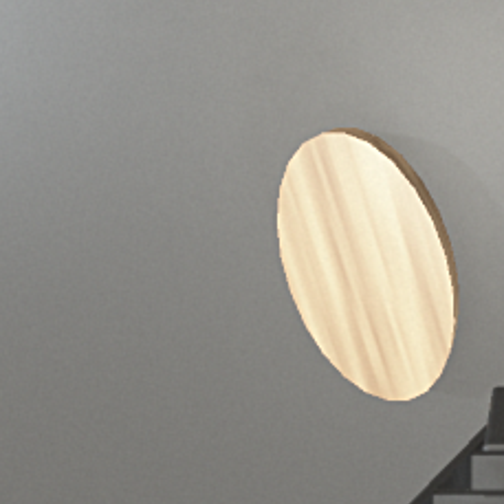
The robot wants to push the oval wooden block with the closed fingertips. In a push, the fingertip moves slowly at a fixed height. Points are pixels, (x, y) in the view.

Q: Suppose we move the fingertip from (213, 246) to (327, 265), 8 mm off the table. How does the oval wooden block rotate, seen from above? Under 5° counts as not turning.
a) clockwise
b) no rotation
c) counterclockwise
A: b
